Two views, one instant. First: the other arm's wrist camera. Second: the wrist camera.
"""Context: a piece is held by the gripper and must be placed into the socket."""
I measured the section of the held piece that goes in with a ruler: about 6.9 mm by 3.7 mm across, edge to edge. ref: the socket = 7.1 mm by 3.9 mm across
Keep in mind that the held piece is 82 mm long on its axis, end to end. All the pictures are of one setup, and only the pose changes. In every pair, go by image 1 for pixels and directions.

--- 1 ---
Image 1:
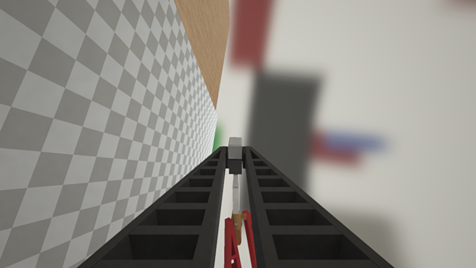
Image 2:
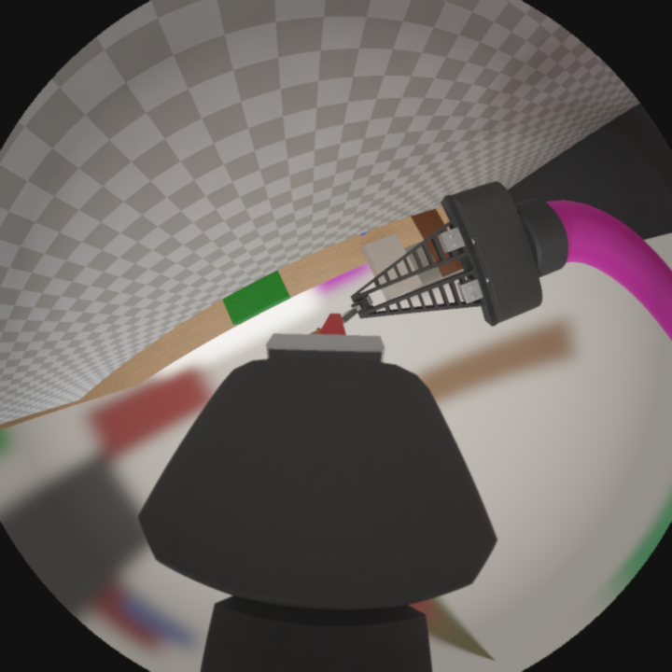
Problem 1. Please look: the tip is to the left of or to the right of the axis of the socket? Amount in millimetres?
0 mm
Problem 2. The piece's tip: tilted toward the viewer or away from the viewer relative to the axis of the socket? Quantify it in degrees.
0.0 degrees
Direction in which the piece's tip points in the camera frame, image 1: [-0.01, -0.91, -0.42]

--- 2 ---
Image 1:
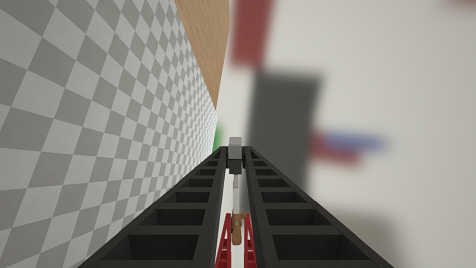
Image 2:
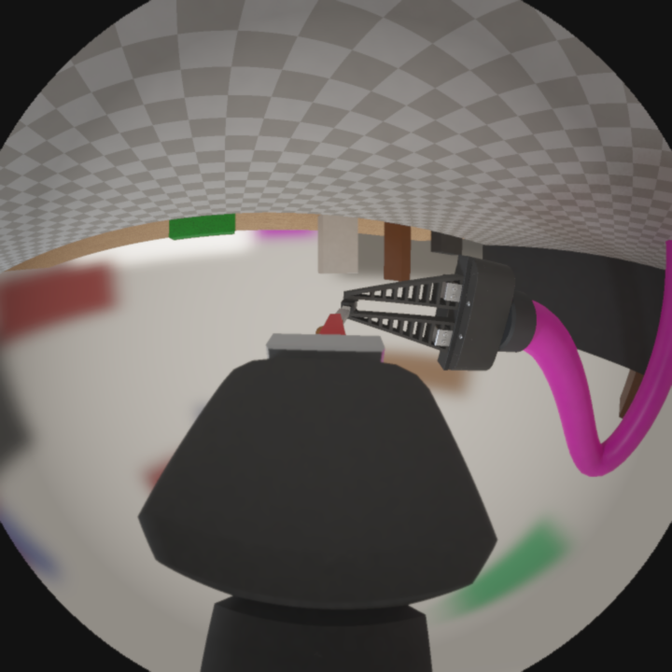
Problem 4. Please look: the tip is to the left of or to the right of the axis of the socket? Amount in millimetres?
0 mm
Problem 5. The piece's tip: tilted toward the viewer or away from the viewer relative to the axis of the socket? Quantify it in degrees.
0.0 degrees
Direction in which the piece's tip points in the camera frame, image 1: [-0.01, -0.91, -0.42]
